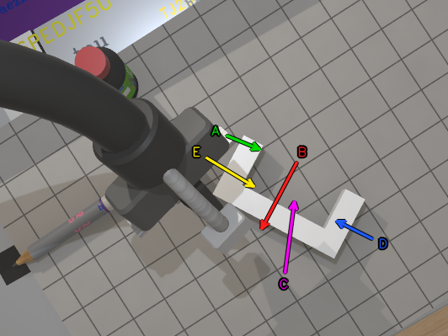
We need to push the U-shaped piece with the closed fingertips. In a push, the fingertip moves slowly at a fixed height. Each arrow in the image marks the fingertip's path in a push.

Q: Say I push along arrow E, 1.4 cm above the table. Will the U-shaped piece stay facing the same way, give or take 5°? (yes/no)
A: yes
